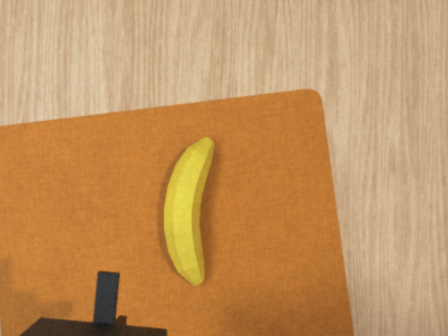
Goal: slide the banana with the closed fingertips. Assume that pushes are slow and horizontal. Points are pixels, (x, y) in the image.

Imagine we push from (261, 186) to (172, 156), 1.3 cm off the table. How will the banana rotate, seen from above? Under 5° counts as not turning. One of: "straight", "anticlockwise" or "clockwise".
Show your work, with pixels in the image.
In the image, it goes mostly left.
The center of mass is at (187, 209).
The push's line passes above the center of mass.
Pushing left, above the center of mass, turns it counterclockwise.
Answer: anticlockwise
